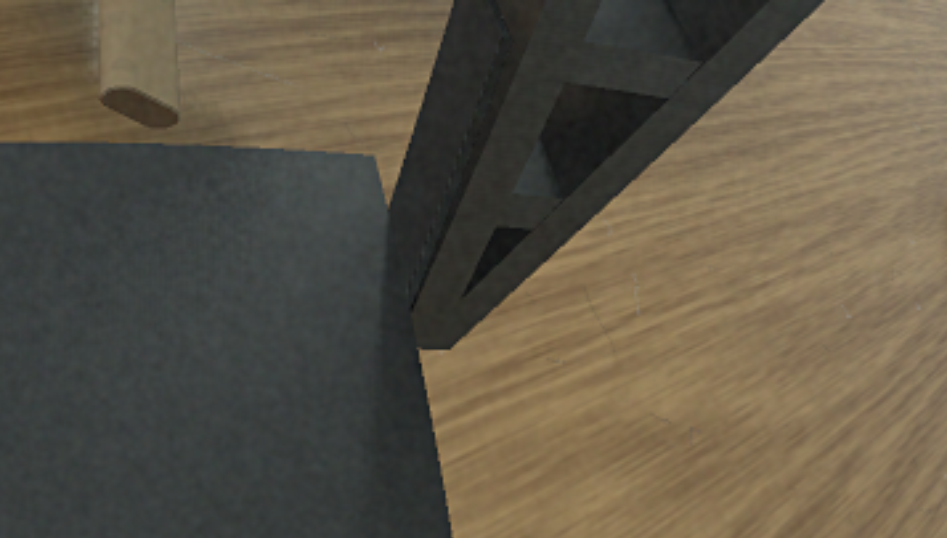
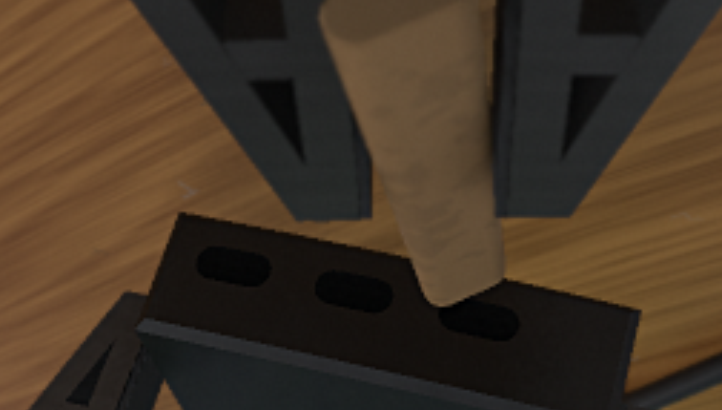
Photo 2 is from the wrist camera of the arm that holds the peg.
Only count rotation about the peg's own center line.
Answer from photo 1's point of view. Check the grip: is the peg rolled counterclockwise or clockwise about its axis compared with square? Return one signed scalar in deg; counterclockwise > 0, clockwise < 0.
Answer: -23
